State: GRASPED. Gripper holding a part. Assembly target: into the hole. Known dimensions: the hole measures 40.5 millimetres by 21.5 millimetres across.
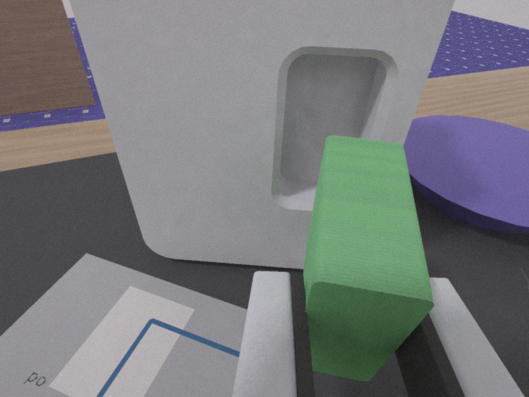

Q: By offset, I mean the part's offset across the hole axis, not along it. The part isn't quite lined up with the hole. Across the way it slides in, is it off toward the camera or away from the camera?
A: away

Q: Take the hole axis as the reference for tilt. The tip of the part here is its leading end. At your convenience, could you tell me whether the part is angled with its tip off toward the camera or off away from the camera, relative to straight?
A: Toward

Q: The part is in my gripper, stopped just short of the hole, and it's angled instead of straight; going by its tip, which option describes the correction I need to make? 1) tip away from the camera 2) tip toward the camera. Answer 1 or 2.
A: 1

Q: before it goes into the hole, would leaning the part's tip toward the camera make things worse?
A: yes

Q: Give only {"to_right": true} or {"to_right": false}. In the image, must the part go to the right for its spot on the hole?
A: {"to_right": false}

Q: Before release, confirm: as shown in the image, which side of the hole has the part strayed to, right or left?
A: Right

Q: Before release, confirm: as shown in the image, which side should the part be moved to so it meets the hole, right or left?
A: Left

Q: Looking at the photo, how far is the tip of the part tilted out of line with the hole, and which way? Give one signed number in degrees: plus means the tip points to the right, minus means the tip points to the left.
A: 7.8°

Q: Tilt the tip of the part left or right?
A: Left
